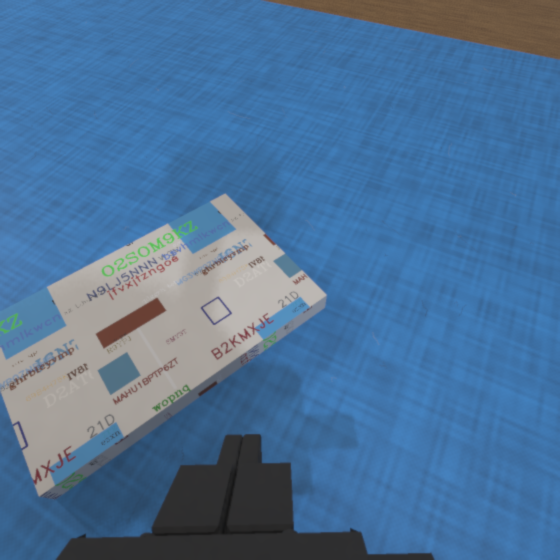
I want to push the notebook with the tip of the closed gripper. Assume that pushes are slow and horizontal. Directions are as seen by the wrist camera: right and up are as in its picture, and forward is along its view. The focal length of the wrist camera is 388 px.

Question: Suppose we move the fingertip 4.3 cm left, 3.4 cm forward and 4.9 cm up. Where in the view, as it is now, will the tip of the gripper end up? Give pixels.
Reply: (161, 325)

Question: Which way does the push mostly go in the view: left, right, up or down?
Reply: up

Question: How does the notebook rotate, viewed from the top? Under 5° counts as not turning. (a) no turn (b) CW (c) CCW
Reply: a
